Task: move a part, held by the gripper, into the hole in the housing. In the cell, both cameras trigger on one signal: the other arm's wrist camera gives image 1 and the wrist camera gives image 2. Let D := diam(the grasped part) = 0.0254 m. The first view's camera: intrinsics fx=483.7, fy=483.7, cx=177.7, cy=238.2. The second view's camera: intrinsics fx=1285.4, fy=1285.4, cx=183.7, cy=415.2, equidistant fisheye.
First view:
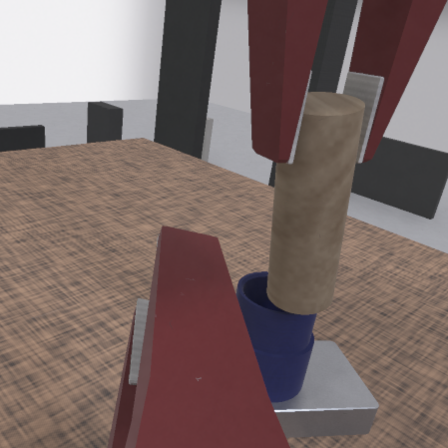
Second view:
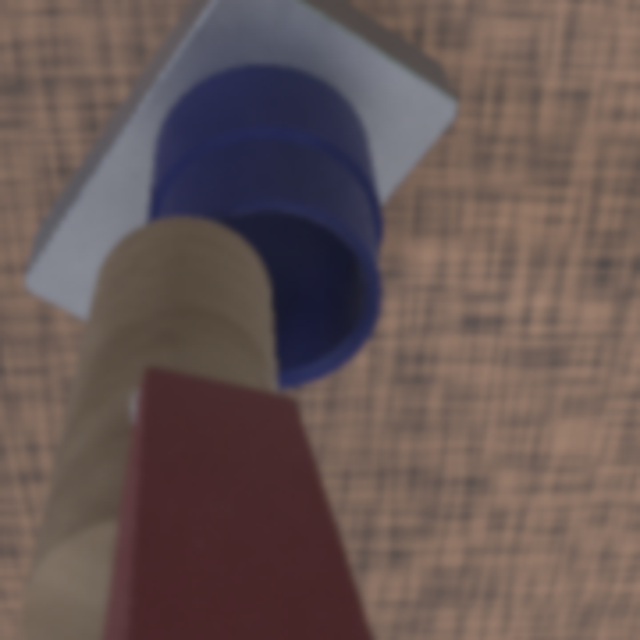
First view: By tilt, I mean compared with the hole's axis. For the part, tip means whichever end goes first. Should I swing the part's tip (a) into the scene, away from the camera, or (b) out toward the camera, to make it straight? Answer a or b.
b
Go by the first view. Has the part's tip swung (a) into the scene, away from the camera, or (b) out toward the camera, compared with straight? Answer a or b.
a
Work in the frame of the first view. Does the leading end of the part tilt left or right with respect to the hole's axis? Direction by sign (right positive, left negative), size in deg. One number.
+6
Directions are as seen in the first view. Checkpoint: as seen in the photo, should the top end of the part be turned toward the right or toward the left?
right
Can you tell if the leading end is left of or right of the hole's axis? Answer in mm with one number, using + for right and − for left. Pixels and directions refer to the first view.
+8
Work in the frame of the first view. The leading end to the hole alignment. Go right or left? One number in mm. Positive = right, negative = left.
-8
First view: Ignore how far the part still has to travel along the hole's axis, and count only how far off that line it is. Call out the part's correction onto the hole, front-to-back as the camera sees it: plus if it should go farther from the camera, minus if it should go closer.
+11 mm
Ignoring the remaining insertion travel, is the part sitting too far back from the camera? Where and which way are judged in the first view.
No.
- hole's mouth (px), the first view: (278, 291)
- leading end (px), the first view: (299, 293)
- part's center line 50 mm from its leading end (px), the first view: (313, 177)
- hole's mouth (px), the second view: (267, 300)
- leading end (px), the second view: (181, 299)
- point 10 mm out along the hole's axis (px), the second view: (269, 339)
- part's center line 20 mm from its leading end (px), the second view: (177, 362)
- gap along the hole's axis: 7 mm
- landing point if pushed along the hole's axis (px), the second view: (183, 271)
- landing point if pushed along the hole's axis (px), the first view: (295, 309)
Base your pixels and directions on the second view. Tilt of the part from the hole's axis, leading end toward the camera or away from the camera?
away
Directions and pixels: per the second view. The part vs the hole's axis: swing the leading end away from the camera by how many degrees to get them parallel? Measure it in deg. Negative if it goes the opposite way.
-11
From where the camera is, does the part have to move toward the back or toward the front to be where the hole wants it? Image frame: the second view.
back
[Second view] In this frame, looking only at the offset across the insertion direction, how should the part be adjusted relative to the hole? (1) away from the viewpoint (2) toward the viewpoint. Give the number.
1
